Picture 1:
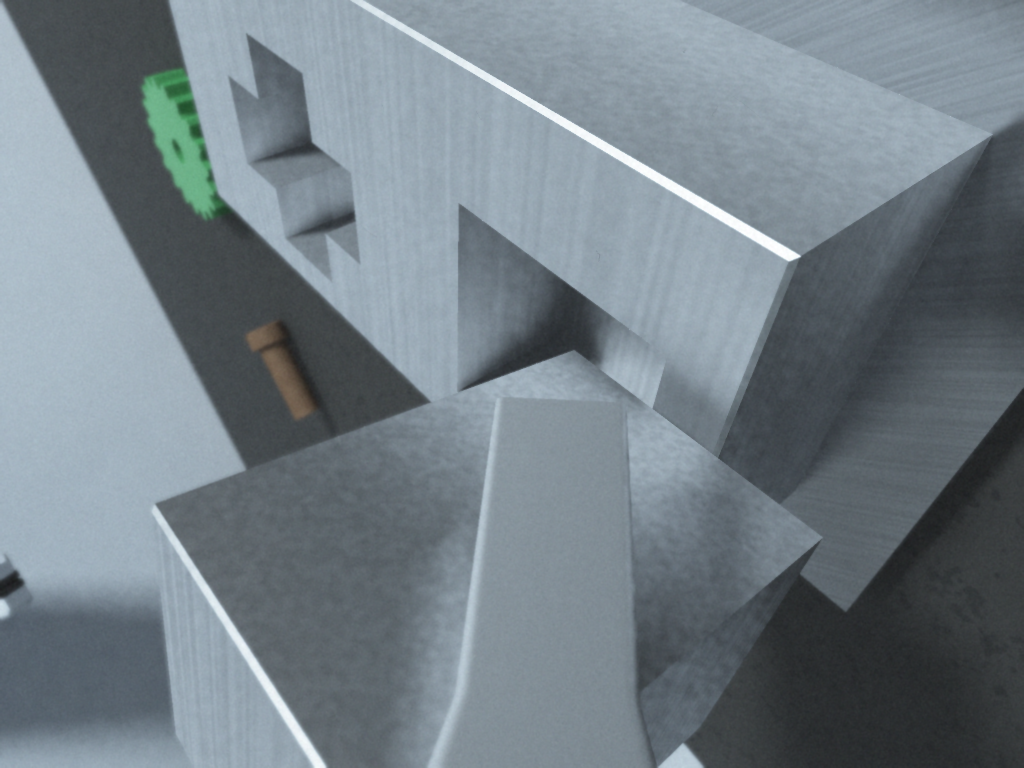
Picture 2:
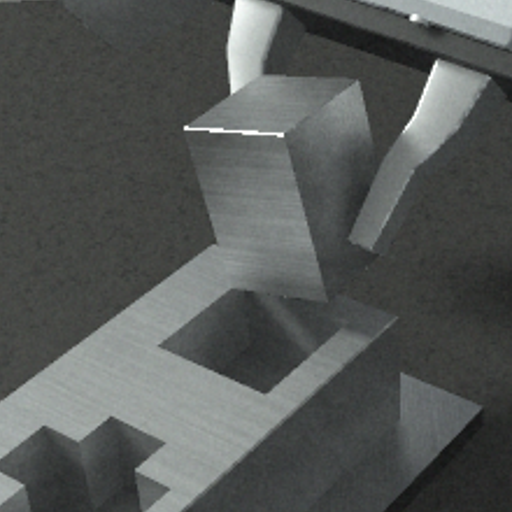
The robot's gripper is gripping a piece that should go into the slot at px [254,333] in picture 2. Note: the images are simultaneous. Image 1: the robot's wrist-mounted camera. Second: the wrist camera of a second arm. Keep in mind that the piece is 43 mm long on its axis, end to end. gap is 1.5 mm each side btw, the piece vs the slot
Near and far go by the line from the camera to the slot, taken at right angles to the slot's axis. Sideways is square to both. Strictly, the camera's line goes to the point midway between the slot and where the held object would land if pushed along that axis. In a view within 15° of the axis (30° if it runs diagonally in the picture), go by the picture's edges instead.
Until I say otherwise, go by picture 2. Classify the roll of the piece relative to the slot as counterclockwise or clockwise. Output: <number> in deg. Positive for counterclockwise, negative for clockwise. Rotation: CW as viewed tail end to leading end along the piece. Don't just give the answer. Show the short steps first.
Across its leading end, its midline runs from (267, 259) to (363, 271)
Matched to the slot, that would run from (268, 258) to (361, 273)
So it's rolled about 2° counterclockwise
=> +2
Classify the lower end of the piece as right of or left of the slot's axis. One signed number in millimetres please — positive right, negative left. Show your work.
Leading end at (314, 265), slot at (254, 333)
Gap along the axis ≈ 6.6 mm
Pushed straight in, it lands at (315, 287)
Its miss has a component of 64.9 px right
Scale that way ≈ 4.11 px/mm
Offset = 64.9 / 4.11 = 15.8 mm
=> +15.8
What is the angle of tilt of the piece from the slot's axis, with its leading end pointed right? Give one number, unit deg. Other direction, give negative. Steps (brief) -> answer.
Leading end at (314, 265)
30 mm back along its center line: (284, 154)
If it were straight, that would be at (307, 159)
The difference has a component of 22.5 px left
At about 4.29 px/mm, that's 22.5 / 4.29 = 5.2 mm
Its tail end leans asin(5.2 / 30) = 10° that way, so its leading end points right
=> +10
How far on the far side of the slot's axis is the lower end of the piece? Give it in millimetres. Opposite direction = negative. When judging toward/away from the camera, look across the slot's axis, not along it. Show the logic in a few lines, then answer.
Picture 2: leading end at (314, 265), slot at (254, 333)
Picture 1: leading end at (640, 538), slot at (539, 377)
Let g be the gap along the axis, d the offset away from picture 2's camera, and s the offset to the right in picture 2
s ≈ 15.8 mm
In picture 2 it looks 15.3 mm out along the axis: 0.79 g + 0.61 d - 0.02 s = 15.3
In picture 1 it looks -0.4 mm out along the axis: 0.86 g - 0.49 d + 0.14 s = -0.4
Solving: g = 6.6 mm, d = 17.0 mm
=> +17.0
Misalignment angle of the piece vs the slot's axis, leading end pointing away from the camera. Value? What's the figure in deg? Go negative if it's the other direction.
-8
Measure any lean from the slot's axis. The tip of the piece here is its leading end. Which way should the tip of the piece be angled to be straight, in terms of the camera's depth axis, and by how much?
Away from the camera, 8°
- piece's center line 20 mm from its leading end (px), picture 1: (498, 630)
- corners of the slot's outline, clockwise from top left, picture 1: (458, 202), (667, 356), (614, 539), (457, 391)
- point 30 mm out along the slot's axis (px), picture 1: (327, 504)
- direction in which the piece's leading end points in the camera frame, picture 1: [0.73, -0.28, 0.63]
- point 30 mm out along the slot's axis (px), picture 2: (243, 228)
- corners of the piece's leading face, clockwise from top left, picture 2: (231, 289), (301, 231), (396, 241), (328, 303)
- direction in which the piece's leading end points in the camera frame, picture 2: [0.21, 0.83, 0.52]
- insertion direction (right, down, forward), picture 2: [0.03, 0.77, 0.63]
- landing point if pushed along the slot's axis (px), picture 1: (681, 505)
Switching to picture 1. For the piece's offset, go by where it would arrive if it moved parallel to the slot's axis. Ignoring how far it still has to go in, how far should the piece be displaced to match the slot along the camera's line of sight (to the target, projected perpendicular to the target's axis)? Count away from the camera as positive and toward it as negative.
+9.1 mm
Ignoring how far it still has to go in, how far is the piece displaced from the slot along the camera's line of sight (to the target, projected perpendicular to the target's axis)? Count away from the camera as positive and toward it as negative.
-9.1 mm
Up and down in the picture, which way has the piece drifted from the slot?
Down
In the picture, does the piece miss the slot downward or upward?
It misses downward in the picture.
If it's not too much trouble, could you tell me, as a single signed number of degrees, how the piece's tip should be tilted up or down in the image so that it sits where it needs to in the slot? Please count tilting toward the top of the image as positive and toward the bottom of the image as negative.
+6°
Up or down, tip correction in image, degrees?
Up 6°
